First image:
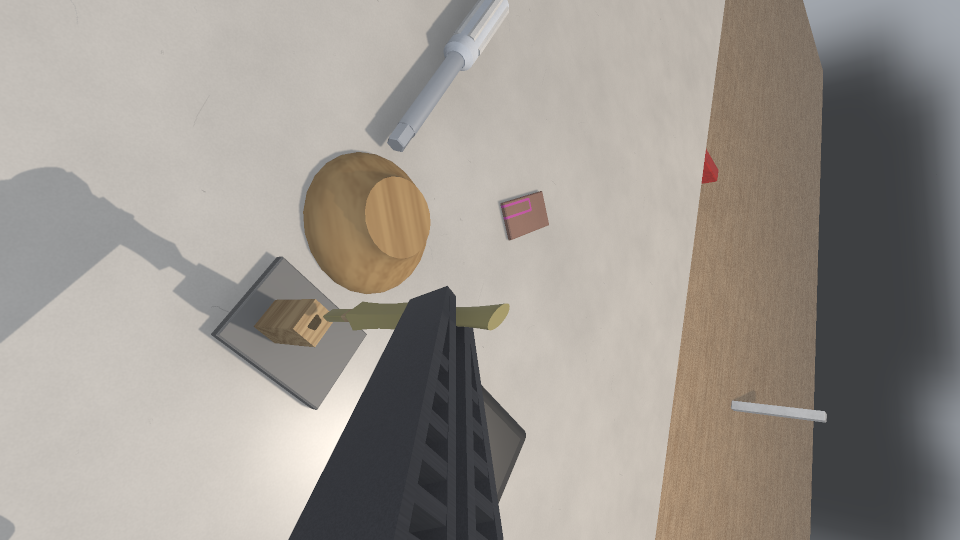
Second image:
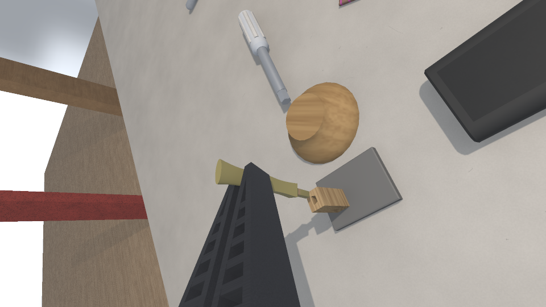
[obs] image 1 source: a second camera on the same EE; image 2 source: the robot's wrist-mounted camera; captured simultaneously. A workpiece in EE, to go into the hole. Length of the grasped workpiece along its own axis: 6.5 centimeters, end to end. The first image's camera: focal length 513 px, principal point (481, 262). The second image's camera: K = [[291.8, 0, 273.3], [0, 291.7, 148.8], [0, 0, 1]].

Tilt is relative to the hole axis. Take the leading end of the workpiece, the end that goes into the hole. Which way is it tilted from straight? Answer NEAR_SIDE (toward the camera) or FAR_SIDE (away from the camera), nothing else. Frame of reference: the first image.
NEAR_SIDE
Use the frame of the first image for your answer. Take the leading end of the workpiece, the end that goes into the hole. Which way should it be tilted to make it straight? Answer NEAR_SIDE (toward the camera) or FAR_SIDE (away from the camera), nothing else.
FAR_SIDE
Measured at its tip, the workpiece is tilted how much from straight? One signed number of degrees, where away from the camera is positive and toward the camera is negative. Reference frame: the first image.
-6.8°
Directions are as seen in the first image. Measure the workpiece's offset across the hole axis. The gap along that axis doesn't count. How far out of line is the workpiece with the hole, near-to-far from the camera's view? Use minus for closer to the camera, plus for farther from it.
+2 mm
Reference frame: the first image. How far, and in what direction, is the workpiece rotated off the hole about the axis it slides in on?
21.5 degrees clockwise
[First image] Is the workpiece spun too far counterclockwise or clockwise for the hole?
Clockwise
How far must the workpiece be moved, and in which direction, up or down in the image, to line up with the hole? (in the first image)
2 mm down
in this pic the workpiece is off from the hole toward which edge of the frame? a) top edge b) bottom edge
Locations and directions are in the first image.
a
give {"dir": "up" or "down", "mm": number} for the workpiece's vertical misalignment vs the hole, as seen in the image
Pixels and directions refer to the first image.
{"dir": "up", "mm": 2}
